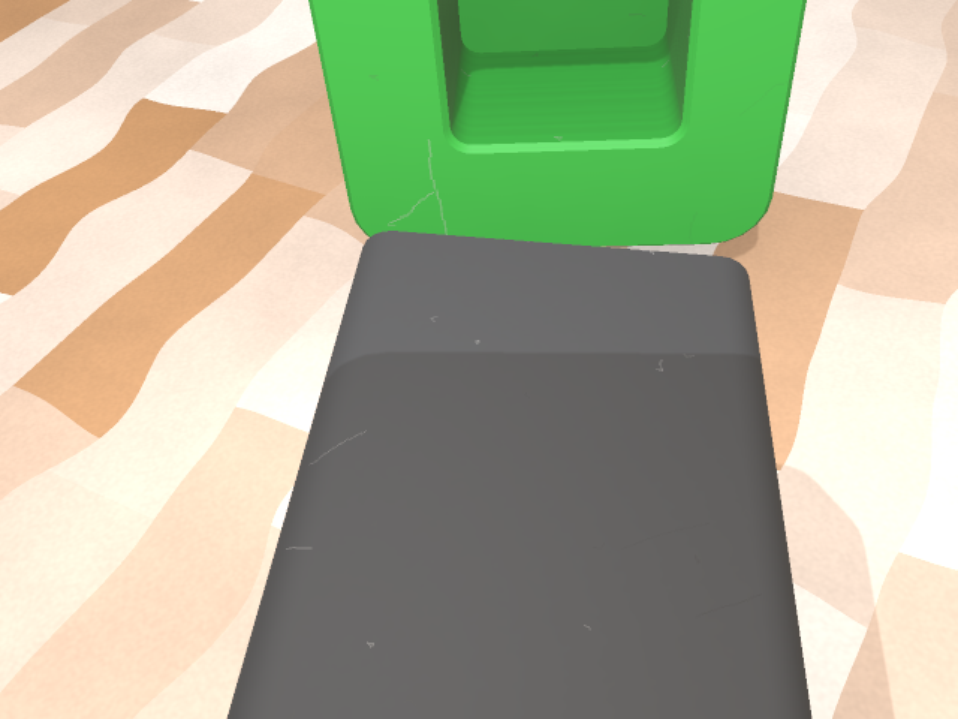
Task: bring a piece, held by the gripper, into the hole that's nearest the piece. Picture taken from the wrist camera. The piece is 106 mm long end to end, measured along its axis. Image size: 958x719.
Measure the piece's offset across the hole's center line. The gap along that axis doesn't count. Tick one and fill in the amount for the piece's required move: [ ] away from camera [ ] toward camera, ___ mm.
Toward camera, 3.2 mm
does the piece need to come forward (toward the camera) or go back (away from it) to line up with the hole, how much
forward, 3.2 mm
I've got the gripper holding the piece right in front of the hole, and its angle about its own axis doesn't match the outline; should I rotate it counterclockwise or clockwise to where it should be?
Rotate it 5° counterclockwise.
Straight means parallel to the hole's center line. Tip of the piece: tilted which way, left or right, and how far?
3° to the right
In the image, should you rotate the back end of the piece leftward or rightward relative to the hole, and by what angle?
Rightward, 3°
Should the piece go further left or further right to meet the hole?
right
